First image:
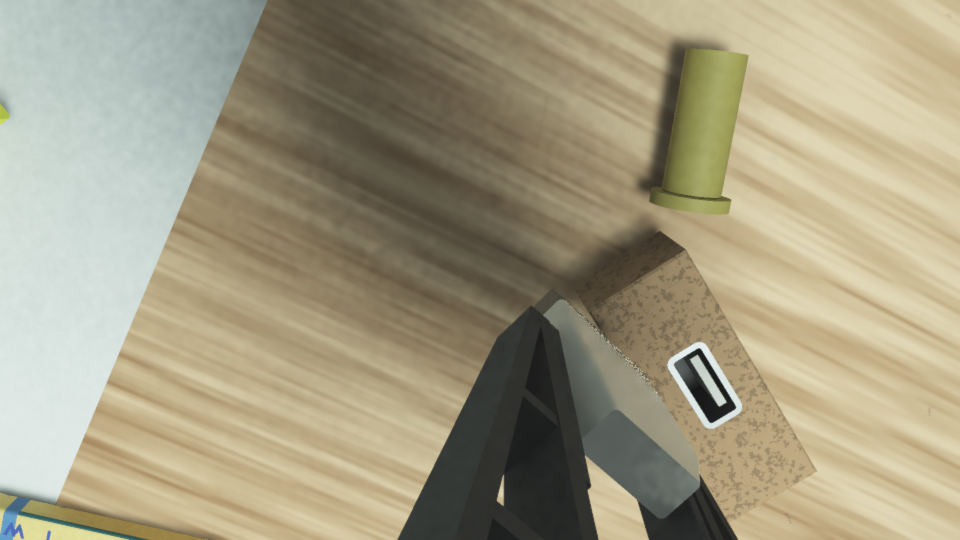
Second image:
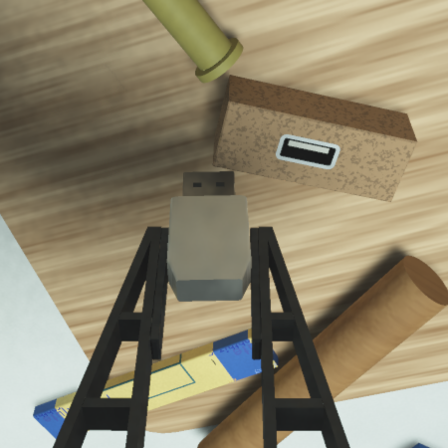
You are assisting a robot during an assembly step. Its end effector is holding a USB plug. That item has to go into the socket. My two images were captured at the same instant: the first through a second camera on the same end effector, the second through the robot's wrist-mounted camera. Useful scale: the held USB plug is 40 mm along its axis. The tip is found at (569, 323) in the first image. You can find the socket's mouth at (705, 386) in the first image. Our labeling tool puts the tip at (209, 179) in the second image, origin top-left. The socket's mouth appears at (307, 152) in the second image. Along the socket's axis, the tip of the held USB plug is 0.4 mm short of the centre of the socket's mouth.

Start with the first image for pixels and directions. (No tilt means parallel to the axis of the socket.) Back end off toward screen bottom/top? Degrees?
Toward screen bottom, 2°
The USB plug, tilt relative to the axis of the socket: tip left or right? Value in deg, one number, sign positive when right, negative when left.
-1
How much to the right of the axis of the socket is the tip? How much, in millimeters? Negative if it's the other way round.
-21.7
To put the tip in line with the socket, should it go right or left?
right
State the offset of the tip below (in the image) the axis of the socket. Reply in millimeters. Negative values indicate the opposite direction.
-10.8
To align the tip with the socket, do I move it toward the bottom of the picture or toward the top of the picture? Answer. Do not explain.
down
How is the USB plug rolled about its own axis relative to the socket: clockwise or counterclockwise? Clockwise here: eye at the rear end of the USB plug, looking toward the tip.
counterclockwise
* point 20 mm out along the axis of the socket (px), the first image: (757, 447)
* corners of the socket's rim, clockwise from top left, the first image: (672, 363), (699, 346), (737, 408), (710, 424)
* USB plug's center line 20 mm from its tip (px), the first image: (597, 380)
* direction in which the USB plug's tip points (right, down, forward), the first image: [-0.06, -0.29, 0.96]
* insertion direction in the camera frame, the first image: [-0.05, -0.25, 0.97]
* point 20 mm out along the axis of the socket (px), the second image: (314, 200)
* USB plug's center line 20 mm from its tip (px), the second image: (209, 229)
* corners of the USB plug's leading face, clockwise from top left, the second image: (183, 171), (234, 170), (234, 186), (184, 187)
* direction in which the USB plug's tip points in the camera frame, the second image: [-0.02, -0.65, 0.76]
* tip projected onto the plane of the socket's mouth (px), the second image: (209, 178)
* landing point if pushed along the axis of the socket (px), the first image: (569, 322)
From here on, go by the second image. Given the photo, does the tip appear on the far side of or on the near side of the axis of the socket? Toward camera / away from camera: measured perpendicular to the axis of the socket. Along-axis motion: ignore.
far side
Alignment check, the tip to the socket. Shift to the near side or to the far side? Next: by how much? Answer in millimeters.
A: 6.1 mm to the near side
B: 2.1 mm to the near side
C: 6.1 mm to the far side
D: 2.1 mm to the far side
A
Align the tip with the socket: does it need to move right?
yes
